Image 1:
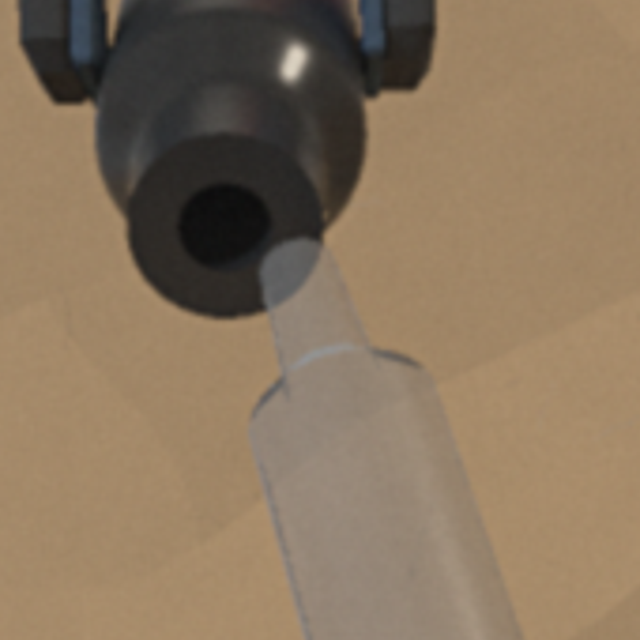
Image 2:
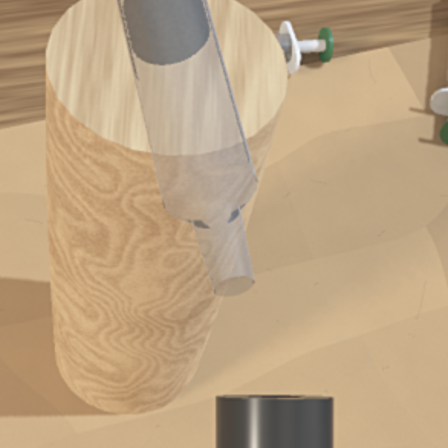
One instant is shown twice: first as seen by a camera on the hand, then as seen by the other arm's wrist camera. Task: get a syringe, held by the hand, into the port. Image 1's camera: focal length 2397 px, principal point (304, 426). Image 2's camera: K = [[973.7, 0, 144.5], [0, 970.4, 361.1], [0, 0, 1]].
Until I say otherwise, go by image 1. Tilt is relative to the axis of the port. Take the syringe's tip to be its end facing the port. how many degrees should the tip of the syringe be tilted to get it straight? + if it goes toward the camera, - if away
-23.0°
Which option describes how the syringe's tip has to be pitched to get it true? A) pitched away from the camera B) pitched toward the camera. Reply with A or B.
A
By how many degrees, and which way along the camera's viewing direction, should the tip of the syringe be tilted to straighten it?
23.0° away from the camera
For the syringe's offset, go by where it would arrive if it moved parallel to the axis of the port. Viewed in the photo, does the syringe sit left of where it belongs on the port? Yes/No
No
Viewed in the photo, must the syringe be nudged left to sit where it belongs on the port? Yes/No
Yes
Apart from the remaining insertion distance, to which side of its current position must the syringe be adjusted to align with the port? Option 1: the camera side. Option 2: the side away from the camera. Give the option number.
2
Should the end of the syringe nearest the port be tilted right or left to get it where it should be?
right
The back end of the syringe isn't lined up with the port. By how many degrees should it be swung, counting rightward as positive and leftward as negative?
-12.8°
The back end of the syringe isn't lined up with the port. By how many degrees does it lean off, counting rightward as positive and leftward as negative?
+12.8°
